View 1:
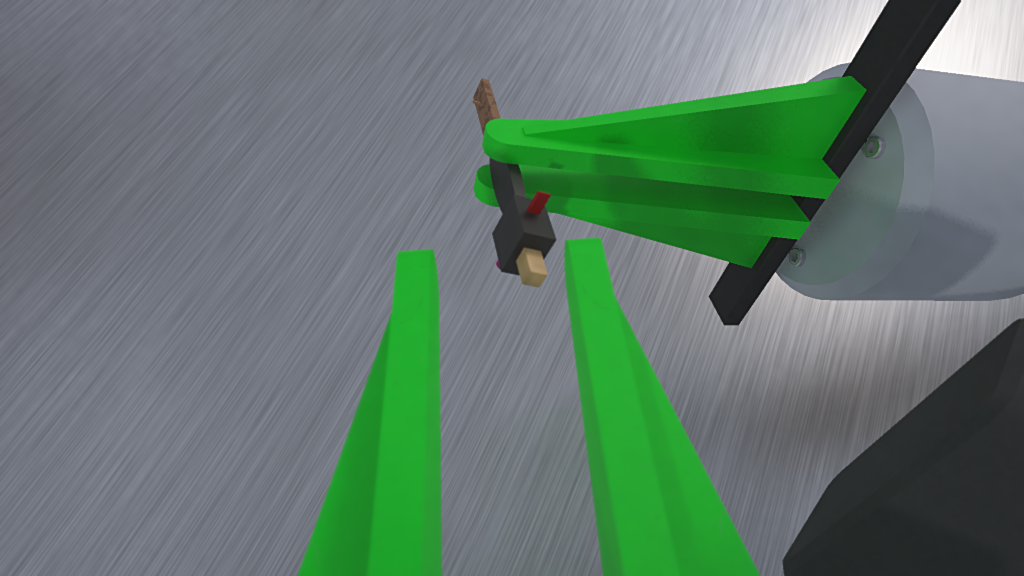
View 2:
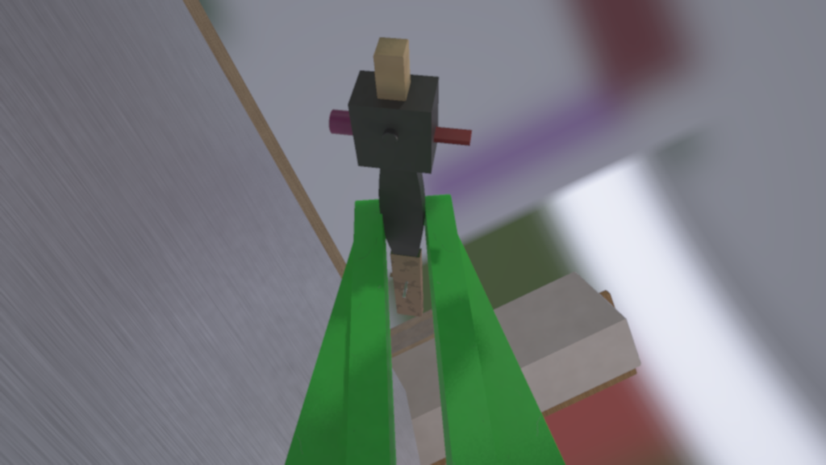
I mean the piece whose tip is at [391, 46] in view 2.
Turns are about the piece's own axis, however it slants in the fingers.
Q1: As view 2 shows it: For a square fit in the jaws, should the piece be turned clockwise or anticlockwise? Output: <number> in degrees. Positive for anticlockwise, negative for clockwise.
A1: 13
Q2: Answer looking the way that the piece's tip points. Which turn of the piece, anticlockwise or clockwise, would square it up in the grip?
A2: Clockwise
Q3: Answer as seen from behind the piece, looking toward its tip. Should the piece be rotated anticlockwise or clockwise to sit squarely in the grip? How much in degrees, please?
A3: 13° clockwise
